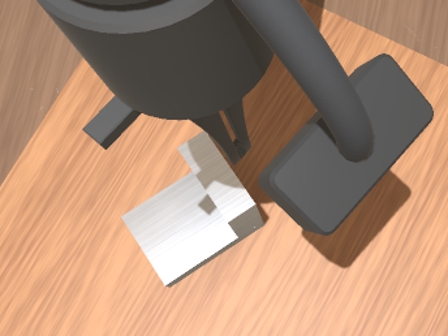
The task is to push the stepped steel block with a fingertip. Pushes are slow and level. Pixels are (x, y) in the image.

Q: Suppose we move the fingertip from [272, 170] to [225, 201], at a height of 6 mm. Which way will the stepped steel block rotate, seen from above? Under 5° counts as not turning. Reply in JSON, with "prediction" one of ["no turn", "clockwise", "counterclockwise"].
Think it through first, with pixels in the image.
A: In the image, it goes mostly left.
The center of mass is at [207, 204]. Projected to the push's height, it's at [210, 209].
The push's line passes through the center of mass.
Pushing left, through the center of mass, slides it with almost no turn.
Answer: {"prediction": "no turn"}
